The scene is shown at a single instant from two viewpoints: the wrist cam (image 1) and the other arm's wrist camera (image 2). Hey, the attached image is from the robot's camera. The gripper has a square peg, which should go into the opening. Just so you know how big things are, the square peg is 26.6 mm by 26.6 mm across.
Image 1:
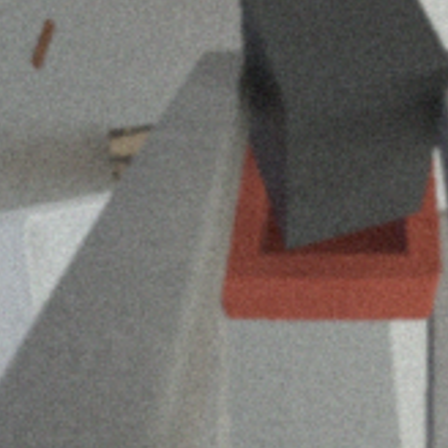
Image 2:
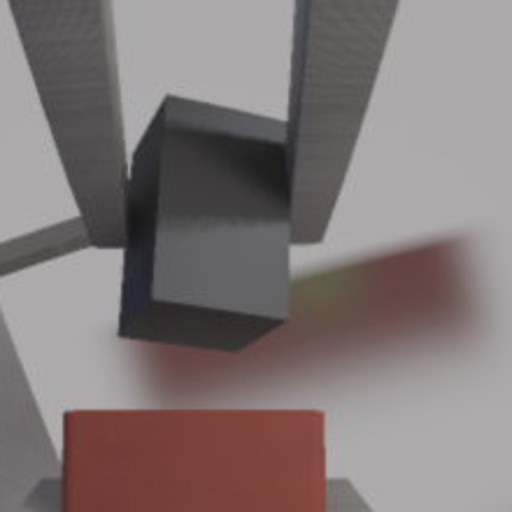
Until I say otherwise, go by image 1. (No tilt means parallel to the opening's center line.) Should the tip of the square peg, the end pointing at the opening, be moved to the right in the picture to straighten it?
Yes
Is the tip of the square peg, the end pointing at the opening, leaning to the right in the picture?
No
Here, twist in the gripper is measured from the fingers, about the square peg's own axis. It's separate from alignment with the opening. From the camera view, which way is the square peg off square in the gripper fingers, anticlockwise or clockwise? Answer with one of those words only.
anticlockwise
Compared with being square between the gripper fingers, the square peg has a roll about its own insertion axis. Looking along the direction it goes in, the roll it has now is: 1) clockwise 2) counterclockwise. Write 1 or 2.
2
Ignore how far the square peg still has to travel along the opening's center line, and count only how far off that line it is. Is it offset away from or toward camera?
Toward
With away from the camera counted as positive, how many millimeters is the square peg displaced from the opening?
-7.4 mm
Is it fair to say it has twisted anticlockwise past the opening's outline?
Yes
